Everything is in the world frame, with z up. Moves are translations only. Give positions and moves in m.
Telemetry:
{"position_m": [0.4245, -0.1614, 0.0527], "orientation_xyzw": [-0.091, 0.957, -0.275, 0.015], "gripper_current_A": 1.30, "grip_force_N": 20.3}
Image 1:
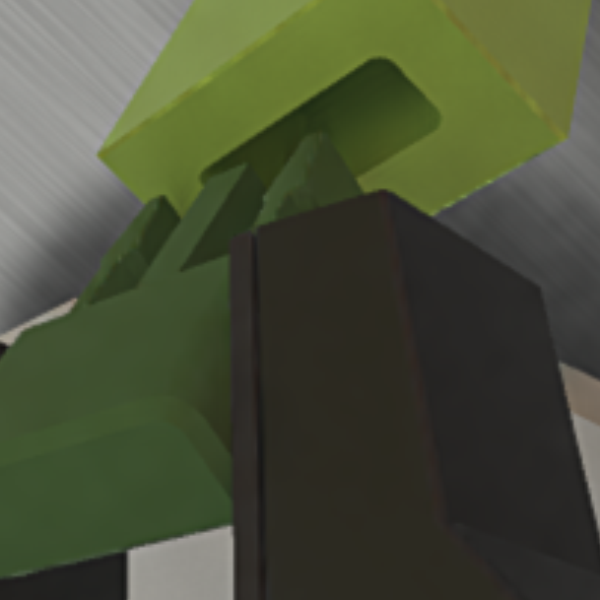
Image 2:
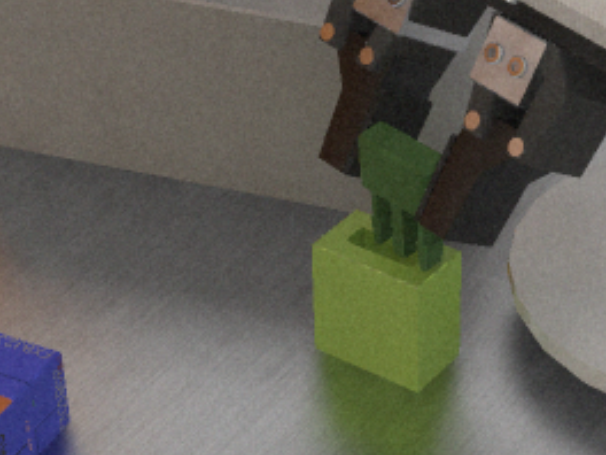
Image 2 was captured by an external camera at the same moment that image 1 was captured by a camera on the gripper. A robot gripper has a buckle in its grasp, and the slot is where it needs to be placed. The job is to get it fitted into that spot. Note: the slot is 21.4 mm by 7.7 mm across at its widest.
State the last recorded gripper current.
1.30 A
